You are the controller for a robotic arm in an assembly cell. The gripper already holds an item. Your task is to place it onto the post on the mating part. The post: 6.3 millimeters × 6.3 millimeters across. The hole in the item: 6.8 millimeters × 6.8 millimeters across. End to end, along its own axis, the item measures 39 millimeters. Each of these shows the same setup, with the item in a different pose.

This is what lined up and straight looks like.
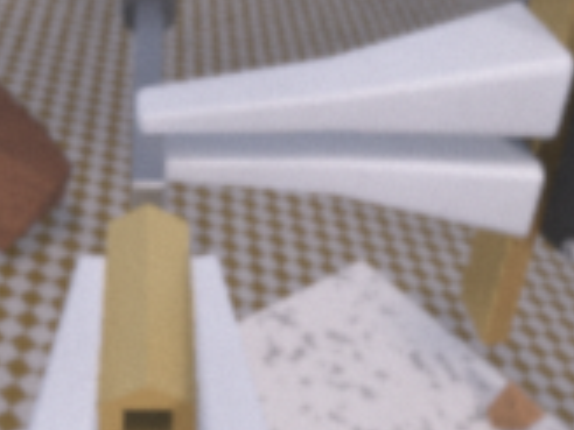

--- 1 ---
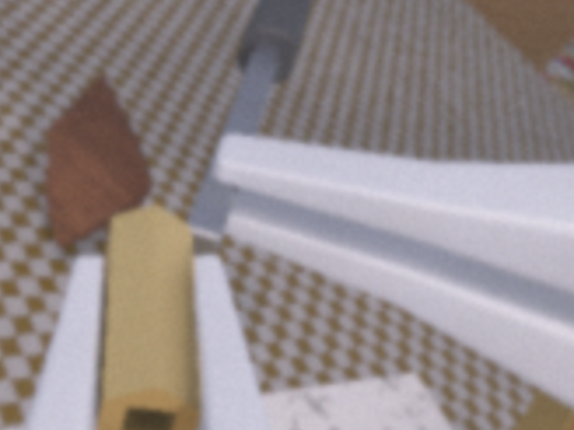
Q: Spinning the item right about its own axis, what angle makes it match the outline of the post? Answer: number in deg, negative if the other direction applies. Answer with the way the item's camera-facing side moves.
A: 1
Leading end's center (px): [148, 238]

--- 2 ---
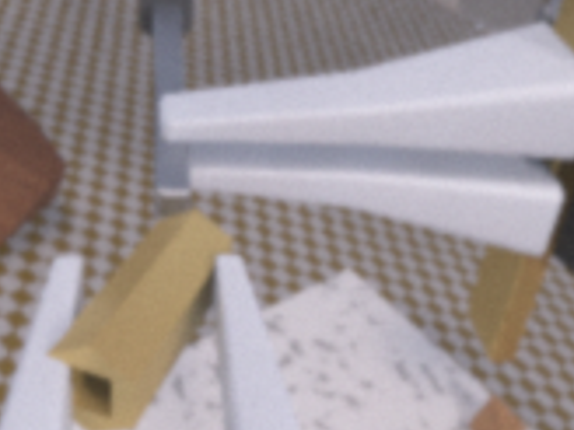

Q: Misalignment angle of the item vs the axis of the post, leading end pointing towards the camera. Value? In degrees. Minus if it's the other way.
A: -9

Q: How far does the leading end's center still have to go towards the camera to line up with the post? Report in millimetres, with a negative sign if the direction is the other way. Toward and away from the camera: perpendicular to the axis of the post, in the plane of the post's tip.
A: 0.6

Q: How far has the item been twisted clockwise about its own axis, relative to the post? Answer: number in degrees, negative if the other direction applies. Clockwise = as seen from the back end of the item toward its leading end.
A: -2
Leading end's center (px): [194, 247]

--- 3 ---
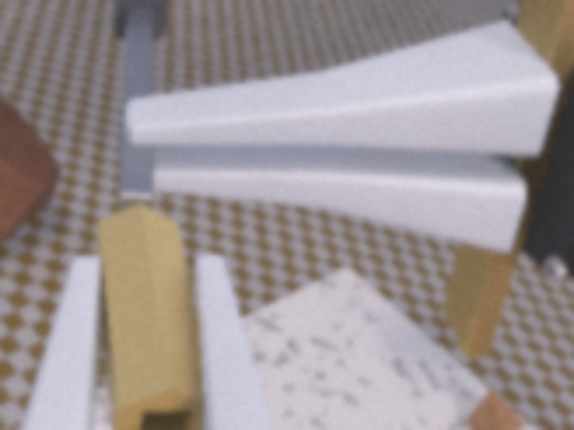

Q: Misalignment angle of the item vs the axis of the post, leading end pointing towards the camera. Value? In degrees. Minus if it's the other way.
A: 1

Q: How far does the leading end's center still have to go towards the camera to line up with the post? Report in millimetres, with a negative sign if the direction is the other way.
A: -2.5

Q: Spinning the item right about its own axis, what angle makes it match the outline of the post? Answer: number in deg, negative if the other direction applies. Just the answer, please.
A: -5
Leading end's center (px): [135, 238]

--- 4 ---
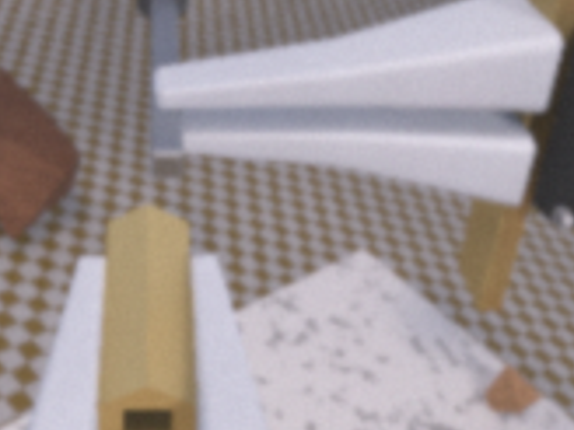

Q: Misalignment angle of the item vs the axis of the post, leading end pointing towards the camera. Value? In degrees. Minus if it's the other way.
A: 0

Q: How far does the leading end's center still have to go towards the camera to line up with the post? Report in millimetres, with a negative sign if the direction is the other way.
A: -2.5

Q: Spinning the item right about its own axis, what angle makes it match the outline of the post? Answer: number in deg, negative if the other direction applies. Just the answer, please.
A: 0
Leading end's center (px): [148, 238]
